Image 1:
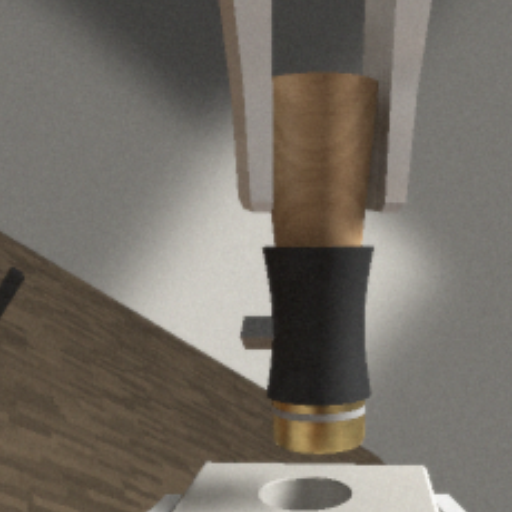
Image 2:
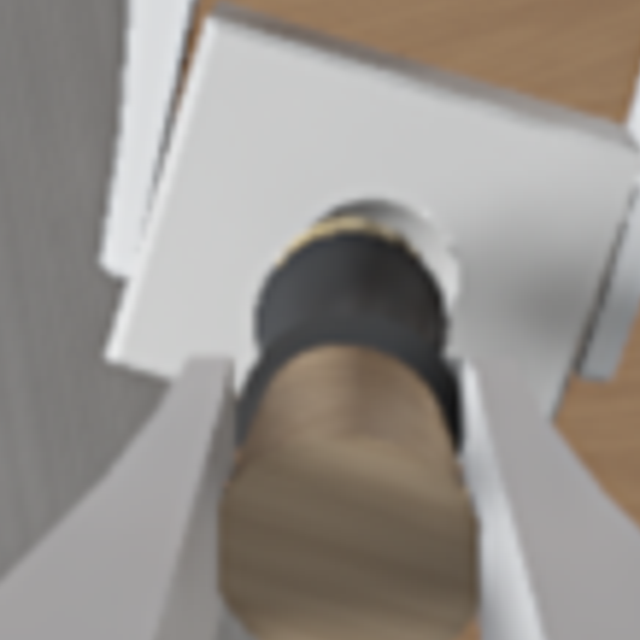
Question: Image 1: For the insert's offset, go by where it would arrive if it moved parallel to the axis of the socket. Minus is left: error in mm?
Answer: 3.0 mm
